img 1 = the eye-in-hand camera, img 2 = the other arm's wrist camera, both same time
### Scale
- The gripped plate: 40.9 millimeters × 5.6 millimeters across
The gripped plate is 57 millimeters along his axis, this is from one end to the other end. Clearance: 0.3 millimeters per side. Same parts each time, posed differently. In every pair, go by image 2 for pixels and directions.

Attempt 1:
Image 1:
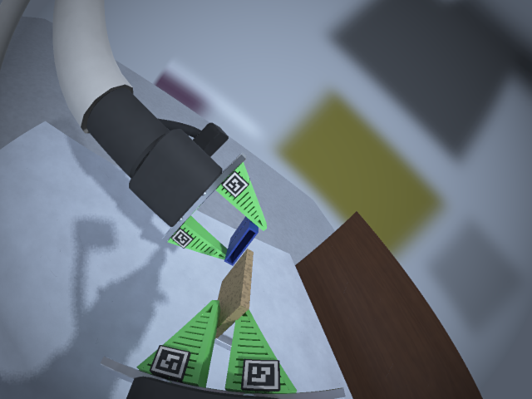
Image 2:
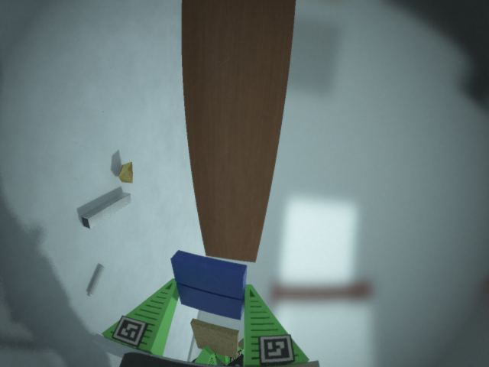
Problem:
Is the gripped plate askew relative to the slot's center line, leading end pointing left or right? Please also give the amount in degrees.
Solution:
0°
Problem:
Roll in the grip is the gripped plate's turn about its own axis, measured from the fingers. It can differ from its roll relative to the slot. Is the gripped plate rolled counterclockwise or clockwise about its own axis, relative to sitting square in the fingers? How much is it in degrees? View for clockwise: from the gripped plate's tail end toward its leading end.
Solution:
clockwise, 31°
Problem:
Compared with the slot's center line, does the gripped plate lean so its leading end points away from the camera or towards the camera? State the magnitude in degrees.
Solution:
0°

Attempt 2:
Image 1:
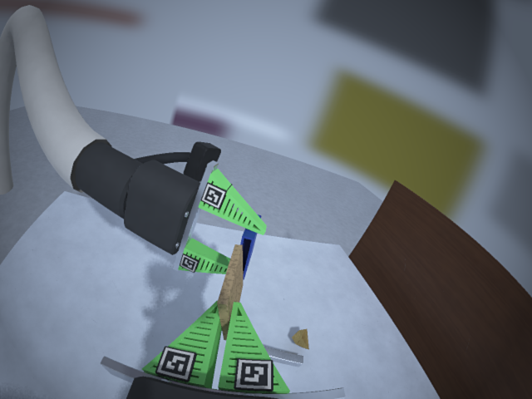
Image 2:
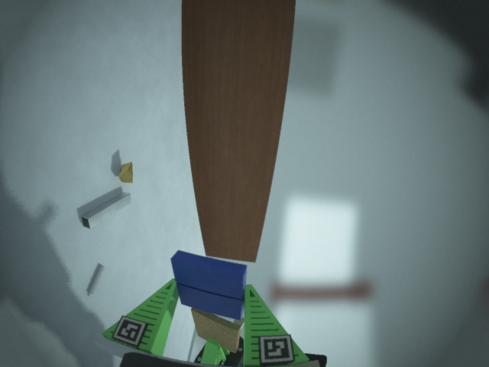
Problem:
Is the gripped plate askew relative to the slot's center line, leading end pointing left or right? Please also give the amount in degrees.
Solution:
0°
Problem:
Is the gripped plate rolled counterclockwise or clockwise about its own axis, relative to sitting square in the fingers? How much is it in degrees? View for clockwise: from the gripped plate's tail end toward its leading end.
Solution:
0°
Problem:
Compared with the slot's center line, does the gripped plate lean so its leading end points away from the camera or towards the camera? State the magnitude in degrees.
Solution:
towards, 4°

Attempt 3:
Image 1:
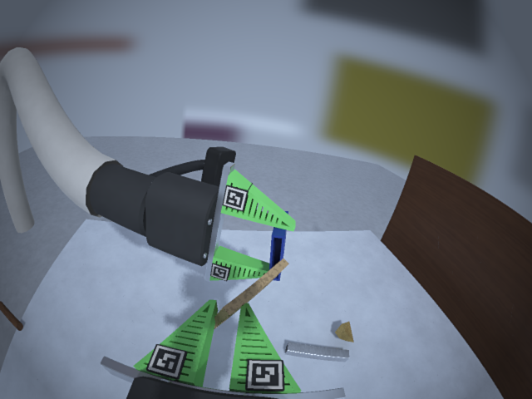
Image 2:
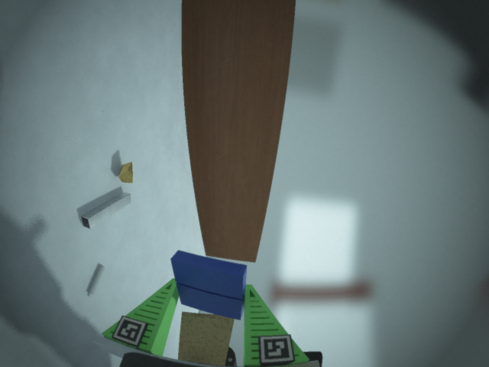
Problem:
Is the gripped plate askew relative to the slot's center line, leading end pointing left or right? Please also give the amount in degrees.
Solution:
right, 13°
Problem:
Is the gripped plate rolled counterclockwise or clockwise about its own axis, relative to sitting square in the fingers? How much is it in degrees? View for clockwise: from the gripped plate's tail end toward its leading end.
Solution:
clockwise, 27°
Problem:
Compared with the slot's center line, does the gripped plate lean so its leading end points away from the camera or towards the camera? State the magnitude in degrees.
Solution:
away, 26°
